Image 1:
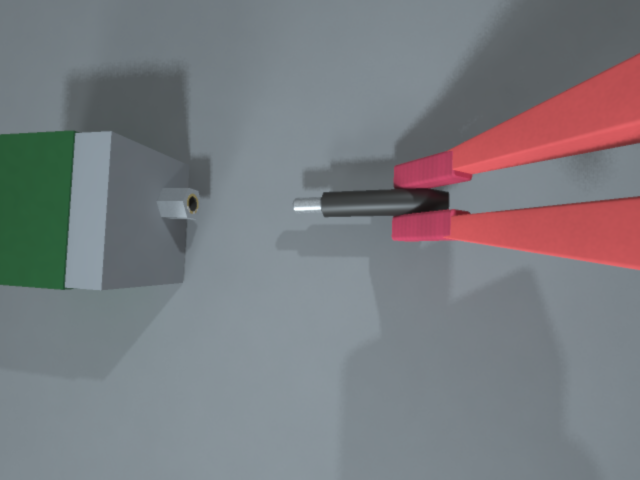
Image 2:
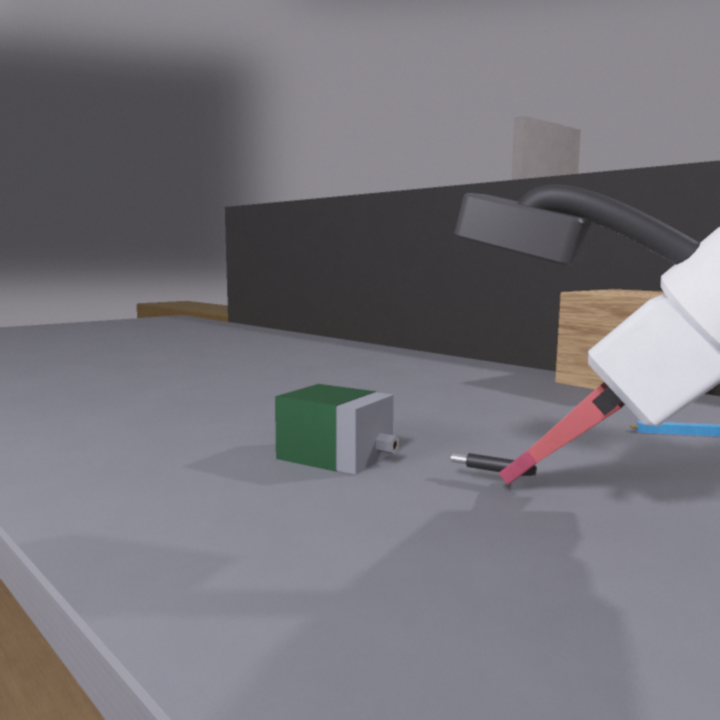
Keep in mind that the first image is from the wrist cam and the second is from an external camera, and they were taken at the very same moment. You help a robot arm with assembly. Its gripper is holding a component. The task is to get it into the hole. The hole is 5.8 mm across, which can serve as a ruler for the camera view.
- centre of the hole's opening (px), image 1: (192,203)
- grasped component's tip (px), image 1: (294,205)
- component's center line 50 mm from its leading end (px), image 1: (443,200)
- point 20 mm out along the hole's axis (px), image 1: (241,204)
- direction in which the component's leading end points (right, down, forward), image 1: [-0.97, 0.00, 0.25]
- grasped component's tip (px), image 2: (451,457)
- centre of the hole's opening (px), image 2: (394,445)
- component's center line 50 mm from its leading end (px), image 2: (532,470)
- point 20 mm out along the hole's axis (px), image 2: (422,450)
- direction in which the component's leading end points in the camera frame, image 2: [-0.86, -0.08, 0.50]
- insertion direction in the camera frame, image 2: [-0.85, -0.10, 0.52]
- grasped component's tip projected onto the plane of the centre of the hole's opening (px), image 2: (394,447)
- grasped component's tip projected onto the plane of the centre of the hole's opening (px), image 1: (194,205)
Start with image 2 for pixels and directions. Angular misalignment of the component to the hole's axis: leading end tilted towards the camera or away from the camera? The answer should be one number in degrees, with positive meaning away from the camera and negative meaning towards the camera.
-2
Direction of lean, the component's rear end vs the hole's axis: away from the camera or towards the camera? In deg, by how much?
away, 2°
